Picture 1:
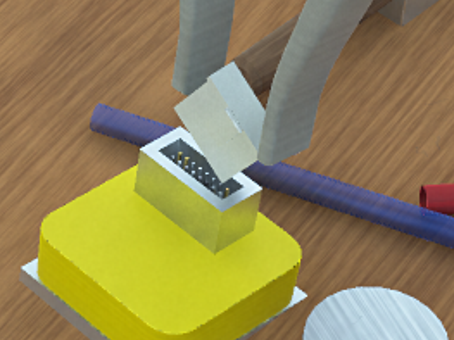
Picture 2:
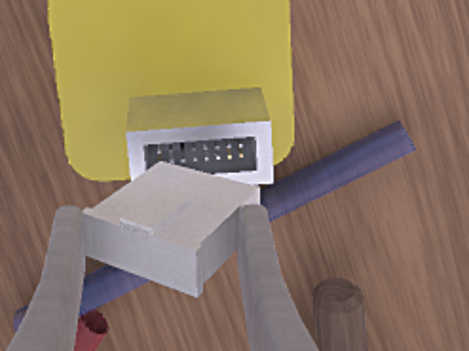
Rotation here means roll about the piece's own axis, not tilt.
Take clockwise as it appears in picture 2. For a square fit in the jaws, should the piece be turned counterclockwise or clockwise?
Clockwise
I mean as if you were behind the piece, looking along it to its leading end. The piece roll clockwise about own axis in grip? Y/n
No
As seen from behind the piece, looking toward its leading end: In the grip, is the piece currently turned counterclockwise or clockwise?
Counterclockwise
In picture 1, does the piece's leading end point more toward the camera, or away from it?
Away
